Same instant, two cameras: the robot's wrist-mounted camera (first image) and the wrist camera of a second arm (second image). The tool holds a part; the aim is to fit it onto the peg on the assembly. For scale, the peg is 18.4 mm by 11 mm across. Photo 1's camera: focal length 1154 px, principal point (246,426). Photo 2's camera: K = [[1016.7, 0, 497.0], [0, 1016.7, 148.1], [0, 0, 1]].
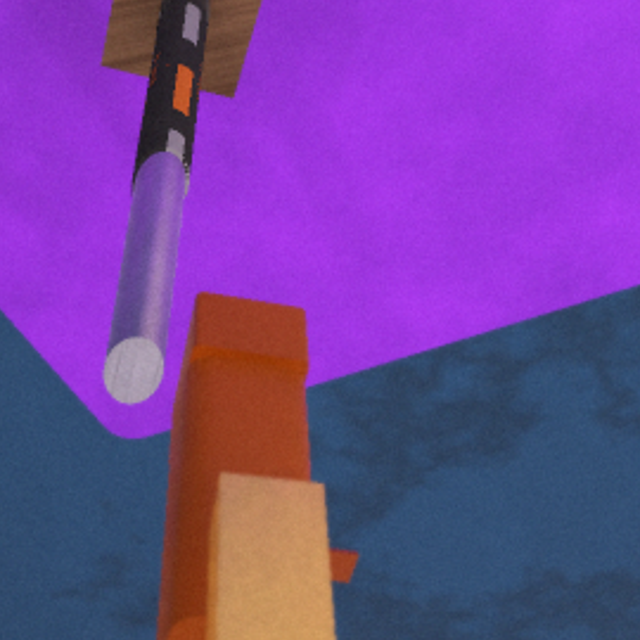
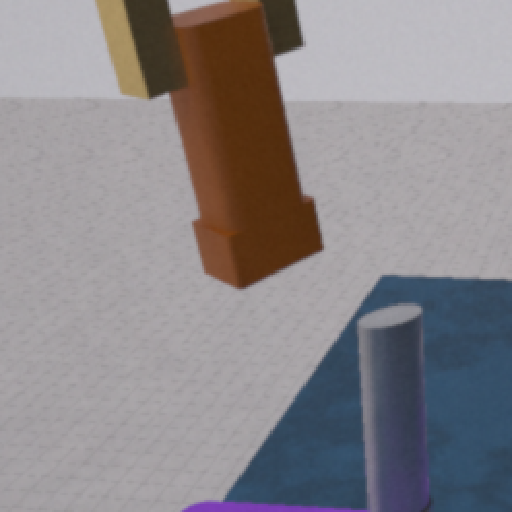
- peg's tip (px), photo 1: (133,371)
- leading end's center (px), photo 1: (237,361)
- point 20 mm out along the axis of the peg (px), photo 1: (121,454)
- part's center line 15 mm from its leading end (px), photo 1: (236,421)
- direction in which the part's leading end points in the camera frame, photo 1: [0.00, -0.65, 0.76]
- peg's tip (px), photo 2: (390,316)
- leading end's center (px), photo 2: (265,261)
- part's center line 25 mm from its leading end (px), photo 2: (243,167)
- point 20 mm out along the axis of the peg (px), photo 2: (386,242)
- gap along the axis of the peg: 18.1 mm
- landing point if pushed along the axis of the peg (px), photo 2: (270,329)
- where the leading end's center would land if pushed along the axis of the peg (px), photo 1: (241,285)

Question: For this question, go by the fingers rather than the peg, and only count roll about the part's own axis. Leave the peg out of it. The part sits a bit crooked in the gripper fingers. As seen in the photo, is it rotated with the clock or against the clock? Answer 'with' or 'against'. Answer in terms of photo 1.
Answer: with

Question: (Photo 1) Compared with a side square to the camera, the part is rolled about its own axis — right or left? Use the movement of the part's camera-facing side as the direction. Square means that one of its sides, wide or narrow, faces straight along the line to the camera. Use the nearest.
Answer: right

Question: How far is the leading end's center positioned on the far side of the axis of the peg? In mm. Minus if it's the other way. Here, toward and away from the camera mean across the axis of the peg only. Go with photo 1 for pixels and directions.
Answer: -24.3

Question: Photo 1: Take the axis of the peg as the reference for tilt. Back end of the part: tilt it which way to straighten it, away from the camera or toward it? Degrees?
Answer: Away from the camera, 8°

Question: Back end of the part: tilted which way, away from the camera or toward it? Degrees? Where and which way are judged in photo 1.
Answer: Toward the camera, 8°

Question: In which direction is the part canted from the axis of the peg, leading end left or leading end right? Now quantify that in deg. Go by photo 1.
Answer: left, 1°
